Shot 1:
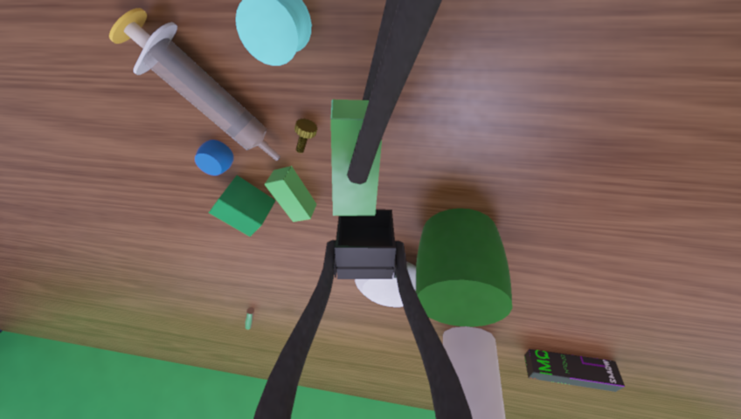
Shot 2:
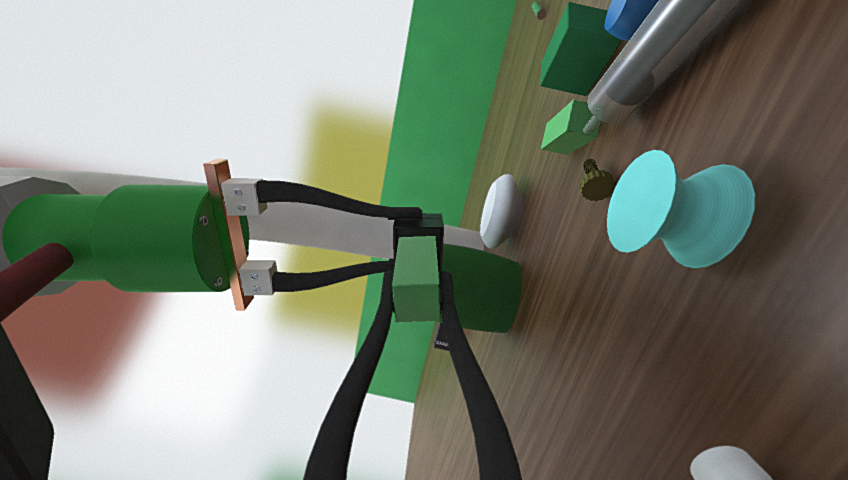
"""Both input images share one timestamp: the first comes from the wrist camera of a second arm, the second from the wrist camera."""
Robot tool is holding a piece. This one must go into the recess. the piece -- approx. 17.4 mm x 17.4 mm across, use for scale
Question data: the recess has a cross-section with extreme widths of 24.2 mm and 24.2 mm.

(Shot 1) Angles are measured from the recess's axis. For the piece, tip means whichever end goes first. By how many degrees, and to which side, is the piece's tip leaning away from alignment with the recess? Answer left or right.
2 degrees, left
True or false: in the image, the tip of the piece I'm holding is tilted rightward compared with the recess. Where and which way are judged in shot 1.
False
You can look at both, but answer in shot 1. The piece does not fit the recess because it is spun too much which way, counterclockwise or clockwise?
counterclockwise
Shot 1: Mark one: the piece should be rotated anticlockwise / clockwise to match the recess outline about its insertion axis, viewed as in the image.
clockwise
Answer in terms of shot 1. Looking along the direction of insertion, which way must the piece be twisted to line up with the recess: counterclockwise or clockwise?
clockwise
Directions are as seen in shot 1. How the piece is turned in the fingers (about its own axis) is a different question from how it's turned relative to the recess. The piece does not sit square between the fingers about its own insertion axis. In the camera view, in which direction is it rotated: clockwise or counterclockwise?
Counterclockwise
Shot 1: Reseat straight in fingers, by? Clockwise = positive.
+4°
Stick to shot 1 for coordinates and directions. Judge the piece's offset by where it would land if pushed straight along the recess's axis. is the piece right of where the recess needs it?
no
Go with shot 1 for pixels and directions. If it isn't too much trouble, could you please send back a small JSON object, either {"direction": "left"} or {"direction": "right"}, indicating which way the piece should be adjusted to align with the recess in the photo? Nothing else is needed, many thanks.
{"direction": "right"}
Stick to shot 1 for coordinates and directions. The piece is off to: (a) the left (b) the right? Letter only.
a
